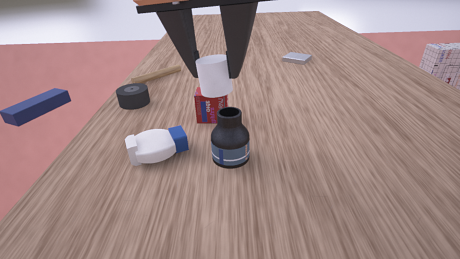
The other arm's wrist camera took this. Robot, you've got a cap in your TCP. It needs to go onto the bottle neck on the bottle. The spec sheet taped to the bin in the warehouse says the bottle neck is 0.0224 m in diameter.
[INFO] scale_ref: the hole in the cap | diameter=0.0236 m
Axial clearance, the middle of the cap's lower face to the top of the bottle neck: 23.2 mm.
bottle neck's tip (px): (229, 112)
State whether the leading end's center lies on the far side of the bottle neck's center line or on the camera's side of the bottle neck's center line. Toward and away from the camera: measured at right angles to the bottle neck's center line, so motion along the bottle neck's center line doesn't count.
camera's side
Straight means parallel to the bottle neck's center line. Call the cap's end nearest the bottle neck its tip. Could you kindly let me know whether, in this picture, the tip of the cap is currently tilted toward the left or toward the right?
The tip is tilted toward the right.
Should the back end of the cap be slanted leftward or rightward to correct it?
It should be slanted rightward.
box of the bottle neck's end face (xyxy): [217, 106, 241, 117]
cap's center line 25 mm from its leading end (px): (212, 61)
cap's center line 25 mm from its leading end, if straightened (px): (215, 61)
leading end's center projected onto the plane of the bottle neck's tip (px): (218, 116)
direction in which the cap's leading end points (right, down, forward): [0.13, 0.87, 0.48]
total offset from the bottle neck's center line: 11.5 mm
